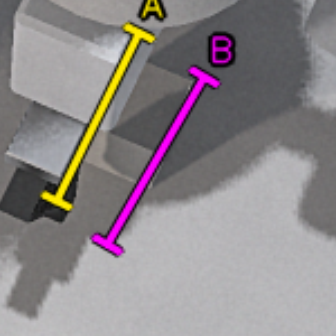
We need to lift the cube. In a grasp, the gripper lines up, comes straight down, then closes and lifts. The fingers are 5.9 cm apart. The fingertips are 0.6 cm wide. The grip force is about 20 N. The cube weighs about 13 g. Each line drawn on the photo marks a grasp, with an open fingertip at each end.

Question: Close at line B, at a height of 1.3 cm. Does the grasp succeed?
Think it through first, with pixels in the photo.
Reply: Open fingertips: (107, 244) and (204, 77)
Way in: clear.
The fingers overlap it by 1.1 cm from their tips.
Width at the pads: 2.4 cm
Once gripped, the pads press on it head-on.
Weight: about 13 g
Center of mass: (130, 118), 1.2 cm horizontally from the middle of where it's gripped
The pads can hold that.
Answer: Yes.
